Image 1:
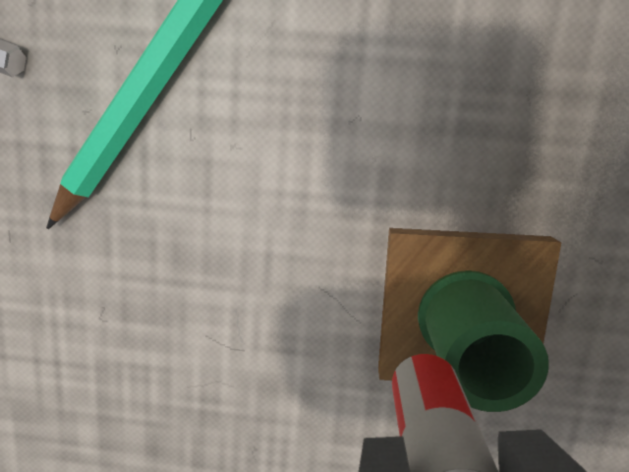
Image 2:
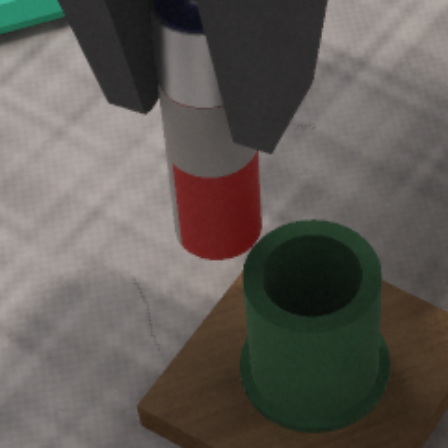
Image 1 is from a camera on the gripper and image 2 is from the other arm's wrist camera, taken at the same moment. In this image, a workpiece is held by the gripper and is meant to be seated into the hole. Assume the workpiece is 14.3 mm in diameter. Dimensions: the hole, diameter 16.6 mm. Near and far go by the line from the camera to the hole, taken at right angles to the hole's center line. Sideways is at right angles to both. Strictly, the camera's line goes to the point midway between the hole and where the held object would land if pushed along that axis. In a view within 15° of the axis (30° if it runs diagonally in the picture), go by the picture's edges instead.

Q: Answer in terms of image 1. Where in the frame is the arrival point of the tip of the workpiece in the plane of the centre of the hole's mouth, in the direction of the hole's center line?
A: (421, 372)

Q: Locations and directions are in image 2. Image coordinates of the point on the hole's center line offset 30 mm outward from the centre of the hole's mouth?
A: (308, 157)

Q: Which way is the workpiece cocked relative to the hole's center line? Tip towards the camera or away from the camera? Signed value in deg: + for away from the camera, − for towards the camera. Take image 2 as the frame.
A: -2

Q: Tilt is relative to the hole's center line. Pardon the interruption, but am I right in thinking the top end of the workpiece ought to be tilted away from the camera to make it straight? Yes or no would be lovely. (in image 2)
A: No

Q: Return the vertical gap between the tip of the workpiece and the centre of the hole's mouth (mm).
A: 4.5

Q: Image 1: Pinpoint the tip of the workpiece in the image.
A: (424, 383)

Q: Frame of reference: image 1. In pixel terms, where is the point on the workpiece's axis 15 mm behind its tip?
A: (436, 424)

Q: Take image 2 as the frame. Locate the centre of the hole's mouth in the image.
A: (312, 275)

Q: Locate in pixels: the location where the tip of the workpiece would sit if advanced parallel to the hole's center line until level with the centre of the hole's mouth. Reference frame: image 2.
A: (220, 244)

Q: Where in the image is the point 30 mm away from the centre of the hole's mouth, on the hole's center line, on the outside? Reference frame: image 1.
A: (552, 465)

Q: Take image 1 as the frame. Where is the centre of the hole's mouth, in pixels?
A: (496, 367)

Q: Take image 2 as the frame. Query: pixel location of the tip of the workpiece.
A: (218, 227)

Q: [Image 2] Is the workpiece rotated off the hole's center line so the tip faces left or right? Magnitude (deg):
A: 1° left

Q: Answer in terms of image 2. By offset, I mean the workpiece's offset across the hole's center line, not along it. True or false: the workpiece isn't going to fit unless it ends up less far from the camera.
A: True

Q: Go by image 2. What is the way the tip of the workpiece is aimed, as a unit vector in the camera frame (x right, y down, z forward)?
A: [-0.03, 0.59, 0.80]
